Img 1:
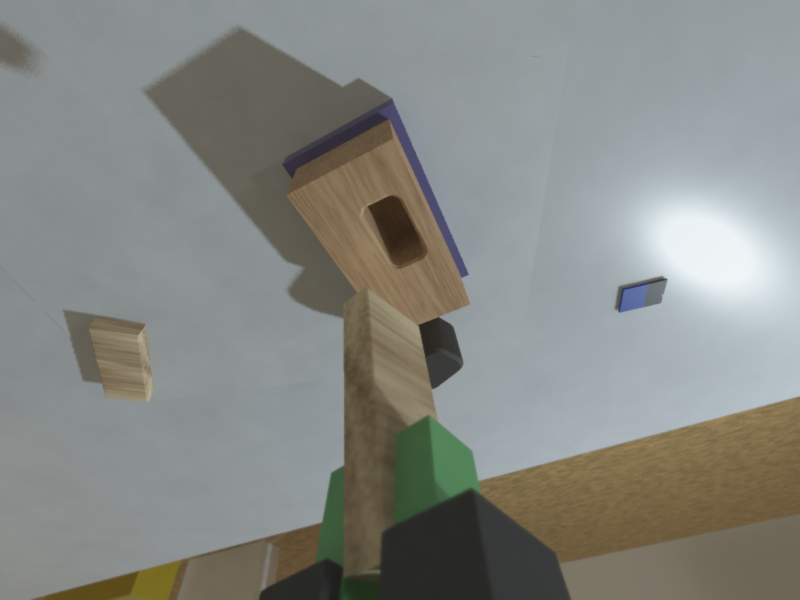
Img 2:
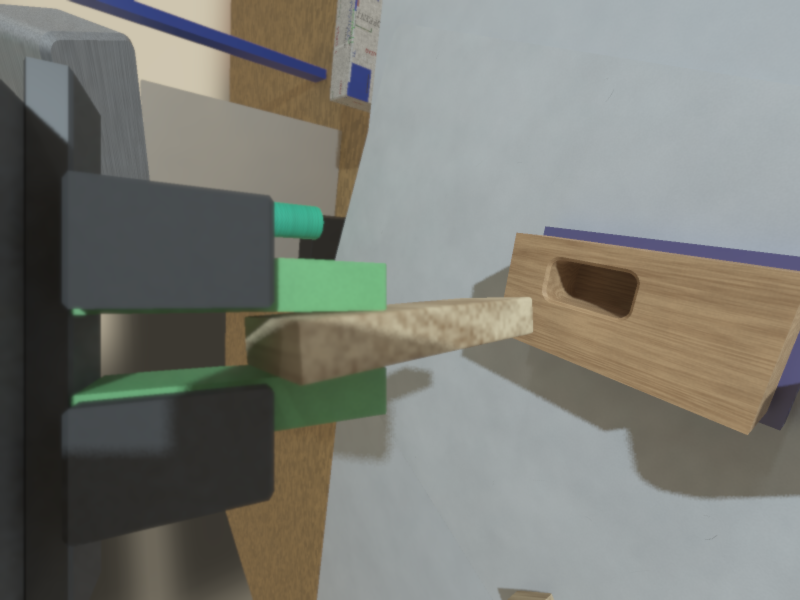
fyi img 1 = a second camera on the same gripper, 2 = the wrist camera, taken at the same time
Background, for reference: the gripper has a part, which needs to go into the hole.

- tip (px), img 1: [382, 316]
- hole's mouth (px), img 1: [395, 234]
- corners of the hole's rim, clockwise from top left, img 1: [359, 211], [396, 193], [427, 254], [394, 269]
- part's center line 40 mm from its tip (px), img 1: [393, 412]
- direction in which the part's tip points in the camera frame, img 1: [-0.11, -0.68, 0.73]
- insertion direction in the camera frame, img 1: [-0.08, -0.64, 0.77]
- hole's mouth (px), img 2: [585, 287]
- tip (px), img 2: [492, 314]
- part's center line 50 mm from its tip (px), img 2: [379, 330]
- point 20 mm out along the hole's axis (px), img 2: [561, 288]
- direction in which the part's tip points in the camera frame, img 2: [0.76, -0.06, 0.65]
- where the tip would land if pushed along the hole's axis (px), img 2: [576, 305]
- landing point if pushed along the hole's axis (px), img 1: [377, 238]
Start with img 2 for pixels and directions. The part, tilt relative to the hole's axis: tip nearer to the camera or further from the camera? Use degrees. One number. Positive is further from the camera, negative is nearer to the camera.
+4
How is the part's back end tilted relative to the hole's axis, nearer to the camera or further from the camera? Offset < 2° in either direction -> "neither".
nearer
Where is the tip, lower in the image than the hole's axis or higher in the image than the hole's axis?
lower
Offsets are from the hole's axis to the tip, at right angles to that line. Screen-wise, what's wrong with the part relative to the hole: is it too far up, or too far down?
It's too far down on the screen.
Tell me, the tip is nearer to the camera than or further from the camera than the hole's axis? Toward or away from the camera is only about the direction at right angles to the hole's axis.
further
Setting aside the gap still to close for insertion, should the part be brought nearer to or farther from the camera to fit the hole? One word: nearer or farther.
nearer
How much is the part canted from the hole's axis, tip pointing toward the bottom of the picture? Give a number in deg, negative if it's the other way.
-1
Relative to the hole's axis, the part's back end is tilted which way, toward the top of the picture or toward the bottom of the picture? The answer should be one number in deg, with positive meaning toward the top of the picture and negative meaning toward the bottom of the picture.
-1
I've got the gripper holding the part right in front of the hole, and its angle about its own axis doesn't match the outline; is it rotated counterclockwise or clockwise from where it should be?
It's rotated 15° counterclockwise from where it should be.
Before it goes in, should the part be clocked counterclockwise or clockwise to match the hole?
clockwise
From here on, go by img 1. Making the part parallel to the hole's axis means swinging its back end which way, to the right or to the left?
left
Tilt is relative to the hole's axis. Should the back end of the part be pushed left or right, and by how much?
Left, 2°
